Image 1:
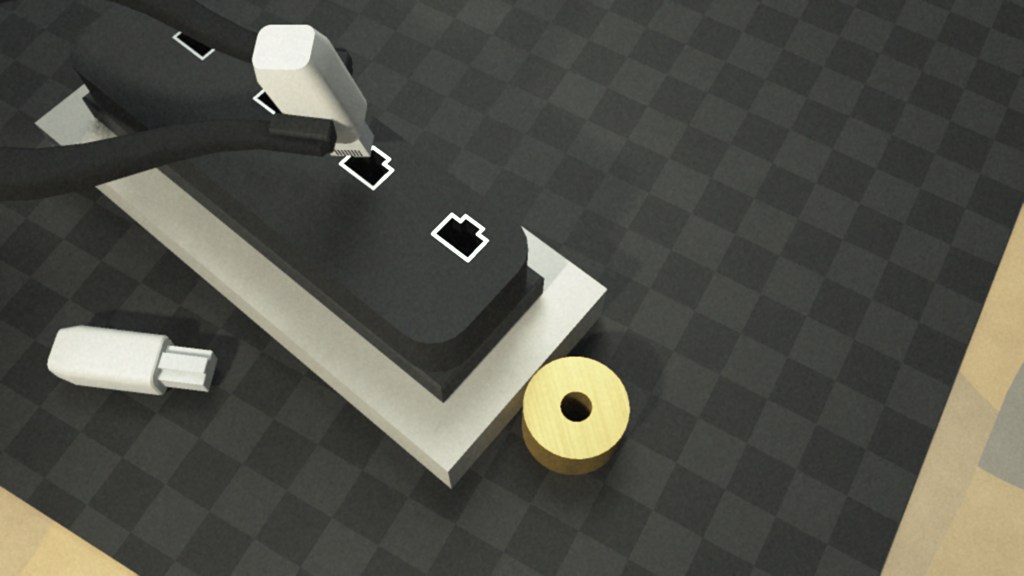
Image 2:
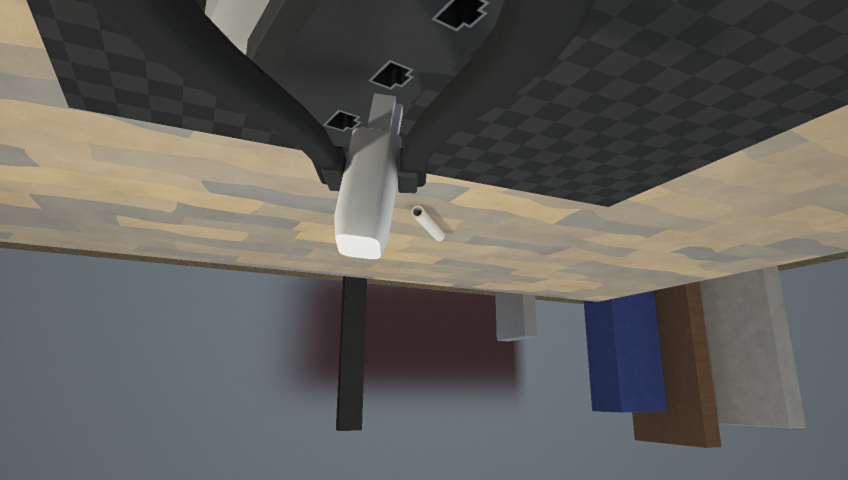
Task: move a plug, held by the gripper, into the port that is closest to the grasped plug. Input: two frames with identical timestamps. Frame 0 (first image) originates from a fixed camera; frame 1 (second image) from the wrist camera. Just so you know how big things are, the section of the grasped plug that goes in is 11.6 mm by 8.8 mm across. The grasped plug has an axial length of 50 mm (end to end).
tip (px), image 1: (353, 146)
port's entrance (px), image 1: (366, 167)
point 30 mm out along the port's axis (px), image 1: (351, 106)
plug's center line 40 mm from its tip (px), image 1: (299, 69)
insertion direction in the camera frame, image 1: [-0.01, 0.42, 0.91]
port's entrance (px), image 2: (390, 75)
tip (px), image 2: (385, 106)
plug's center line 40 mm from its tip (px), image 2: (364, 217)
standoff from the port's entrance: 13 mm
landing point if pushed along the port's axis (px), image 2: (386, 71)
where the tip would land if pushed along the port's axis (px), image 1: (359, 170)
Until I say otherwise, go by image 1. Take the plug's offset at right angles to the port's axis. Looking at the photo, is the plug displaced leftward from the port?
Yes
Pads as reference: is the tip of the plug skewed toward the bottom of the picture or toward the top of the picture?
up
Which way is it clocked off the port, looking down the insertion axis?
Counterclockwise
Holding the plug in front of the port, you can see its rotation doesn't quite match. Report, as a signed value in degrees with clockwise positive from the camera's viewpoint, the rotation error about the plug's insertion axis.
-32.6 degrees
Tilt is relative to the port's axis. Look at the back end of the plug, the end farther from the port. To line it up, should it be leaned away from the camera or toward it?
Away
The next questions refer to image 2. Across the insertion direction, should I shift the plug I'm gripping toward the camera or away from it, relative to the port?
I should shift it away from the camera.
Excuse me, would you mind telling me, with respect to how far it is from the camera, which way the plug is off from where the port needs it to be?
Too near the camera
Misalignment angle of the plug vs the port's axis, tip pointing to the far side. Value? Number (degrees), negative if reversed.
9.4
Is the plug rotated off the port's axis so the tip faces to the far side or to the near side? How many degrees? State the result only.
far side, 9.4°
